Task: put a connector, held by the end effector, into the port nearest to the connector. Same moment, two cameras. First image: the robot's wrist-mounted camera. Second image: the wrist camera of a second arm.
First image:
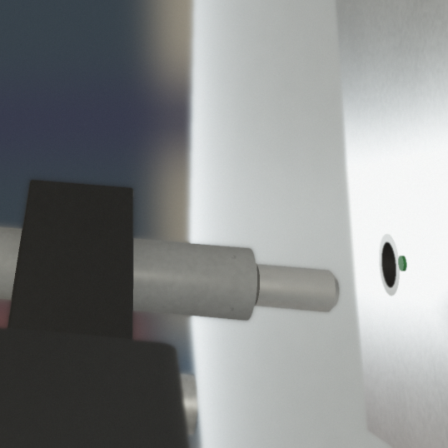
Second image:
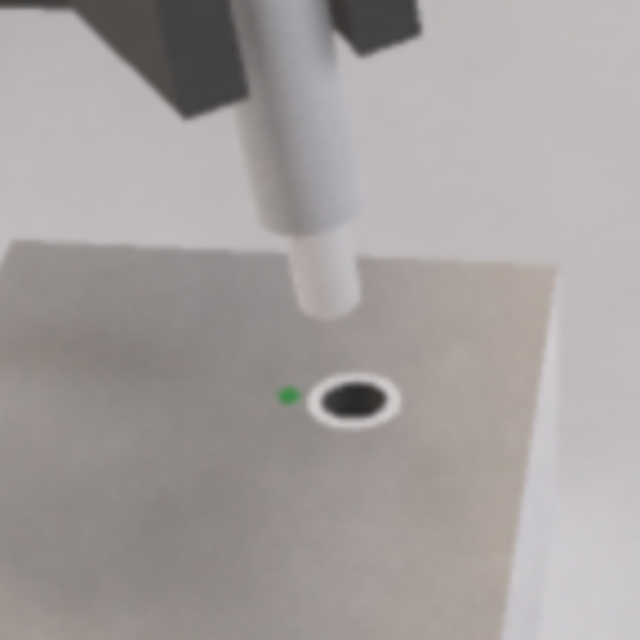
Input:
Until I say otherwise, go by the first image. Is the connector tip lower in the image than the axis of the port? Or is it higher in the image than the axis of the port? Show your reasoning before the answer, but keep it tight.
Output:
Leading end at (334, 291), port at (389, 264)
Gap along the axis ≈ 7.6 mm
Pushed straight in, it lands at (397, 291)
Its miss has a component of 27.3 px toward the bottom of the picture
Scale that way ≈ 7.9 px/mm
Offset = 27.3 / 7.9 = 3.5 mm
Final answer: Lower
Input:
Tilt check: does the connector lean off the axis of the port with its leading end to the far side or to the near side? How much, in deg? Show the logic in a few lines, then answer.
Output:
If it were straight, the connector would be seen about 77° from end-on
It's seen about 70° from end-on
Its tail end leans 77 - 70 = 7° to the near side, so its leading end points to the far side
Final answer: 7° to the far side
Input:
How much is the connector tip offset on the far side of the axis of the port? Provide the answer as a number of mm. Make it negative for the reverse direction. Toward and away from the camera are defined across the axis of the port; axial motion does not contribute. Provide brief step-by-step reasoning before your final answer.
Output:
The first image: leading end at (334, 291), port at (389, 264)
The second image: leading end at (331, 305), port at (354, 400)
Let g be the gap along the axis, d the offset away from the first image's camera, and s the offset downward in the first image
s ≈ 3.5 mm
In the first image it looks 6.6 mm out along the axis: 0.96 g + 0.29 d - 0.01 s = 6.6
In the second image it looks -1.6 mm across the axis (right is positive): 0.98 d + 0.19 s = -1.6
Solving: g = 7.6 mm, d = -2.3 mm
Final answer: -2.3
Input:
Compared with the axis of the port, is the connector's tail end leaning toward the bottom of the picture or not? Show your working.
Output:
Leading end at (334, 291)
30 mm back along its center line: (101, 271)
If it were straight, that would be at (100, 290)
The difference has a component of 19.0 px toward the top of the picture
At about 7.68 px/mm, that's 19.0 / 7.68 = 2.5 mm
Its tail end leans asin(2.5 / 30) = 5° that way, so its leading end points toward the bottom of the picture
Final answer: No
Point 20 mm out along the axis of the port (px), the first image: (232, 264)
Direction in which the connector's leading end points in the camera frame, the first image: [1.00, 0.08, -0.04]
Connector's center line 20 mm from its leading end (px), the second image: (292, 116)
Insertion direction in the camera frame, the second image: [-0.01, 0.85, 0.52]
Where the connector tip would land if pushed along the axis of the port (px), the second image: (335, 376)
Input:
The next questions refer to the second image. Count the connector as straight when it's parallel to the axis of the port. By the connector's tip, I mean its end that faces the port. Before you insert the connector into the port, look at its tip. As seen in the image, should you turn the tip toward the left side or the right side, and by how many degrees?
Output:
The left side, 7 degrees
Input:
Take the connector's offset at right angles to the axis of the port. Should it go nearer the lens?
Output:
Yes
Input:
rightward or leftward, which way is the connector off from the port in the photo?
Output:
leftward
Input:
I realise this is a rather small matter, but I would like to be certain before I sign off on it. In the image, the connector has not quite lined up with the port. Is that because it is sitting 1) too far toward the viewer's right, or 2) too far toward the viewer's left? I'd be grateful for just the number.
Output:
2
